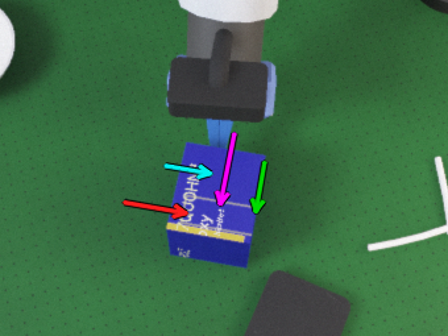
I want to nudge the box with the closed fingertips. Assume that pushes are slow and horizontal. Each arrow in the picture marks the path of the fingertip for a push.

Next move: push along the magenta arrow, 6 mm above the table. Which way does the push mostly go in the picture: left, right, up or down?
down

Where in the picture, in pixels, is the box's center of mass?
[216, 206]

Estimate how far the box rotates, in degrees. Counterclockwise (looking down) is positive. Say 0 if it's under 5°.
0
